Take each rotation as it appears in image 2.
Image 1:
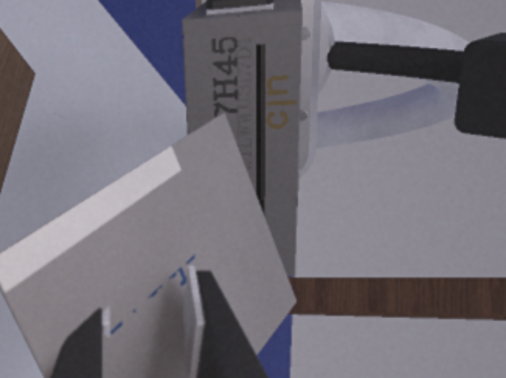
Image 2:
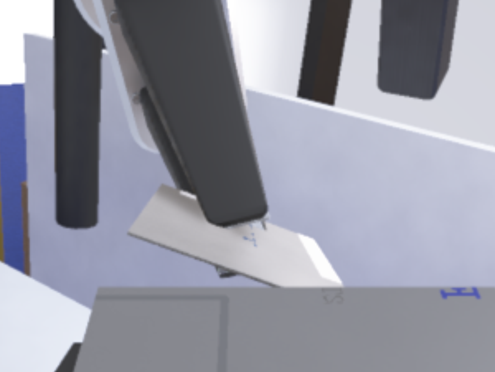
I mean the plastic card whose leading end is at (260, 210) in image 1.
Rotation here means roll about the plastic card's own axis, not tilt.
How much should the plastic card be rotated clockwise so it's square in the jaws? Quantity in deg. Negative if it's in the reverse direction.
-29
